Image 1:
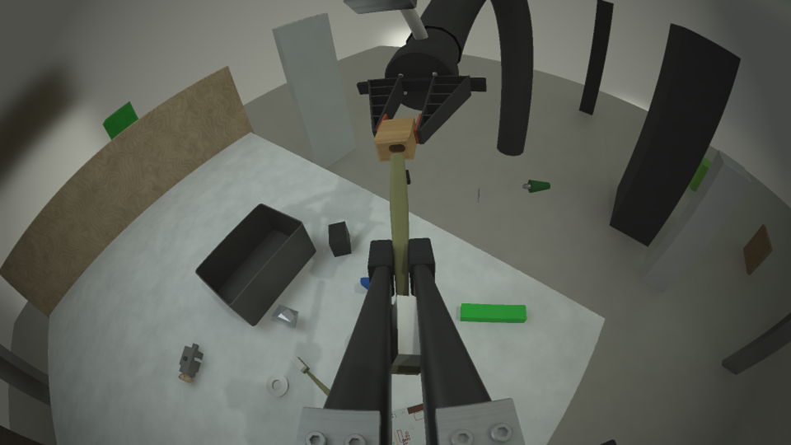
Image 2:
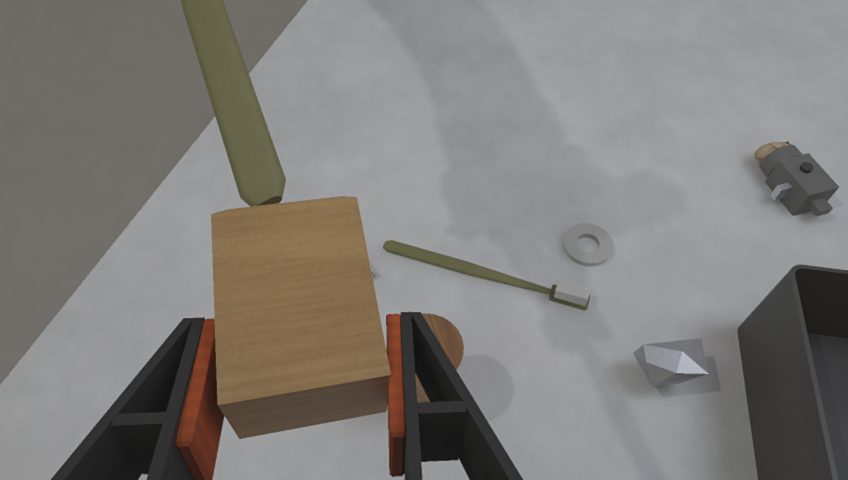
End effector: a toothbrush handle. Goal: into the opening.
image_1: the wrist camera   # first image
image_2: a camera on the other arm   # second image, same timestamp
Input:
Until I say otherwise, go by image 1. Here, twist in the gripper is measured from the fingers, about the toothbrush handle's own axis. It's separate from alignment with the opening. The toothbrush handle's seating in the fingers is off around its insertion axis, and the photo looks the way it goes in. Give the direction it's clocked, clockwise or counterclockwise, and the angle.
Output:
clockwise, 14°
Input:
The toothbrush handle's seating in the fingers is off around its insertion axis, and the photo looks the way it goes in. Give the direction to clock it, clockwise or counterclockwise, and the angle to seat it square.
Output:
counterclockwise, 14°
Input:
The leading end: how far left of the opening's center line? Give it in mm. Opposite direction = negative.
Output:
-1.6
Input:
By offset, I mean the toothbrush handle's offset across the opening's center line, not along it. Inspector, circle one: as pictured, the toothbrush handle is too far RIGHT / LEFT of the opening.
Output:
Right
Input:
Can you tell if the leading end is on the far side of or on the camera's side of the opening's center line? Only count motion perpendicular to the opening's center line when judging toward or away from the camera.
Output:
far side
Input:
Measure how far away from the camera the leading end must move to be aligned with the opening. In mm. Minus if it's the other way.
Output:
-1.6
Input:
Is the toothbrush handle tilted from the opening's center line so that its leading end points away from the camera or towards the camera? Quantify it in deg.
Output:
7° away
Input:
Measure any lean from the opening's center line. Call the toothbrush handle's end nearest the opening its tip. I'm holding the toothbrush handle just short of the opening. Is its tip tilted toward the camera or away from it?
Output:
Away from the camera.
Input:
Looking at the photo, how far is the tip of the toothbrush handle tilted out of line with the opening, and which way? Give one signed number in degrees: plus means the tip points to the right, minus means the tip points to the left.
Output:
-8°
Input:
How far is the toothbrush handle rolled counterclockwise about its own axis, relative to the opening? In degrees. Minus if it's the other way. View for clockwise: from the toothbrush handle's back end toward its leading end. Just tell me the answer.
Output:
-22
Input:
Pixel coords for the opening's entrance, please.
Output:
[396, 148]
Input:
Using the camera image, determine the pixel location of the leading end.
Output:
[397, 155]
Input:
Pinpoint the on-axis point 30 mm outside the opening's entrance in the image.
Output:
[389, 172]
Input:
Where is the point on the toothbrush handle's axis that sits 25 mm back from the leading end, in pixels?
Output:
[397, 173]
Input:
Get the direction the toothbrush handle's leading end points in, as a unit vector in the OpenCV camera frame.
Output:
[-0.01, -0.65, 0.76]
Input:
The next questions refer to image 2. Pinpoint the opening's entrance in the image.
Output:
[272, 220]
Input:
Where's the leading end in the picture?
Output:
[268, 203]
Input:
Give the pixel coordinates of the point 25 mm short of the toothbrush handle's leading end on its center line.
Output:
[238, 112]
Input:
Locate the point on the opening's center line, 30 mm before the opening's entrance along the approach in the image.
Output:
[261, 108]
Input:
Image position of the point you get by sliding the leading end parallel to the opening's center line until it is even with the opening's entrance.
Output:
[270, 227]
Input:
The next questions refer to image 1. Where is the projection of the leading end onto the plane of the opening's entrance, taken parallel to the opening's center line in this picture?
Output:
[398, 151]
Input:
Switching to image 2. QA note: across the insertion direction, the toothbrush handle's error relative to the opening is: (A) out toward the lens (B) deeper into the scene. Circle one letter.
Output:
B
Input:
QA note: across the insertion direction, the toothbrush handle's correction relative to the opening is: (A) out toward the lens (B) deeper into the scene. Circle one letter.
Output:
A
